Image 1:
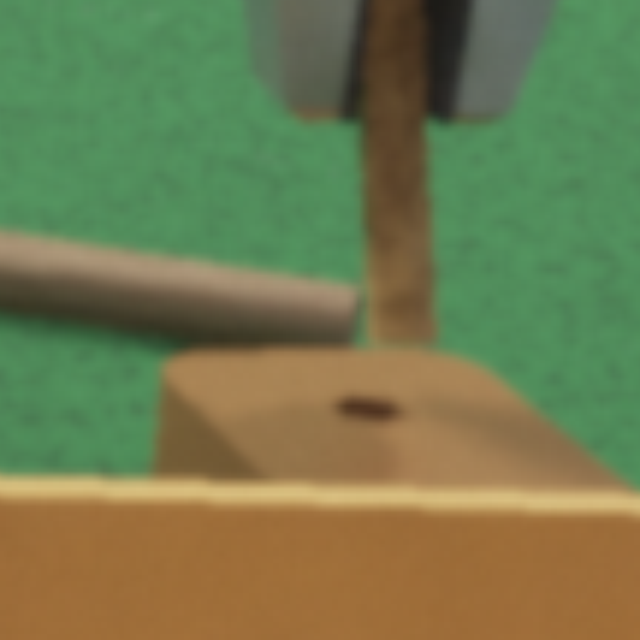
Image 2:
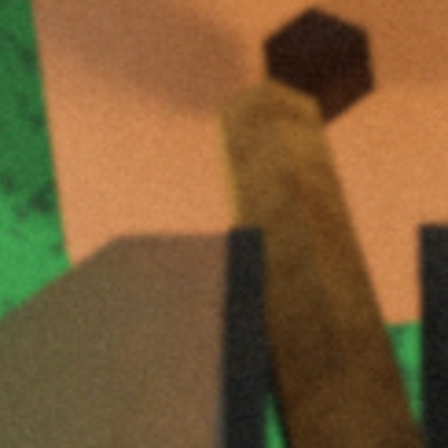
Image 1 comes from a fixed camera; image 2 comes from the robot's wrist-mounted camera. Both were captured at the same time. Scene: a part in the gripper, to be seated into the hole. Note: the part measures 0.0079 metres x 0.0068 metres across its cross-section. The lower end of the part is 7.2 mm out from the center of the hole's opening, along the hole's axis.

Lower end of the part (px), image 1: [403, 342]
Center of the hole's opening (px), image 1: [369, 409]
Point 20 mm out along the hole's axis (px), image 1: [390, 242]
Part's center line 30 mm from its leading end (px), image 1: [390, 82]
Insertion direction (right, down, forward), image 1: [-0.05, 0.95, 0.30]
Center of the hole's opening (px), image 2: [318, 66]
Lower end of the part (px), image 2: [265, 127]
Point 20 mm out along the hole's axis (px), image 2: [326, 135]
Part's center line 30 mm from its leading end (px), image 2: [326, 354]
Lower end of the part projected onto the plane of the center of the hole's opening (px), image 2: [265, 103]
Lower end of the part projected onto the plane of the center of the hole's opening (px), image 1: [395, 401]

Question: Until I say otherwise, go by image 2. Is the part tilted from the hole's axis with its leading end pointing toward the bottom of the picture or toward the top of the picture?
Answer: Up

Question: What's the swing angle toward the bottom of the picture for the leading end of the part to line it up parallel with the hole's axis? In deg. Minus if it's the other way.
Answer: 12

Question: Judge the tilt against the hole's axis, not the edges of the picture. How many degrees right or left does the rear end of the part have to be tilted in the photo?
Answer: 6° left.

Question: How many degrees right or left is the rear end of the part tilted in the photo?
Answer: 6° right.

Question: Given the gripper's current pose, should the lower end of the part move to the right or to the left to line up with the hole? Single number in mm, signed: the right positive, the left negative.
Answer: 3.8

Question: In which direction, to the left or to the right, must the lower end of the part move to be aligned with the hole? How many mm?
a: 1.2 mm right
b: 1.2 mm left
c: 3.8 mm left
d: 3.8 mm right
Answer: d

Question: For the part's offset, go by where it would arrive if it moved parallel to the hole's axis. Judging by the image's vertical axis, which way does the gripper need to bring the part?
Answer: Up

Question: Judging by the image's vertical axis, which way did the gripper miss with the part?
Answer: Down

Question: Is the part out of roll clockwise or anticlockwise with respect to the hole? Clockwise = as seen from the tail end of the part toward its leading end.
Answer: Clockwise

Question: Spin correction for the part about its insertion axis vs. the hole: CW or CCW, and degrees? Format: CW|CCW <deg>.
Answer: CCW 6

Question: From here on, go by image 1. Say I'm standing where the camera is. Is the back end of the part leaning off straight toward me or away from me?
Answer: Away

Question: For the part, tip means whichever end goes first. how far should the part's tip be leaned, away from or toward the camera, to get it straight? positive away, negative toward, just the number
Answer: +9°

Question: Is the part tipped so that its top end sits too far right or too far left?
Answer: left

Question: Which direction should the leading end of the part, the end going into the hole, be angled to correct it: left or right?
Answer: left
